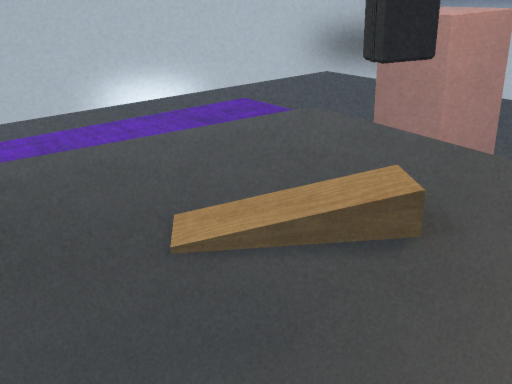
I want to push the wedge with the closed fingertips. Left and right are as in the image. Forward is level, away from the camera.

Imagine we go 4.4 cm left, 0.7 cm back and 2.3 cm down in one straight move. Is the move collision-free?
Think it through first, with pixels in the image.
Path of the gripper's tip: [398, 59] to [284, 125]
Height above the table: 7.3 cm to 5.0 cm
Nothing is in the way.
Answer: Yes
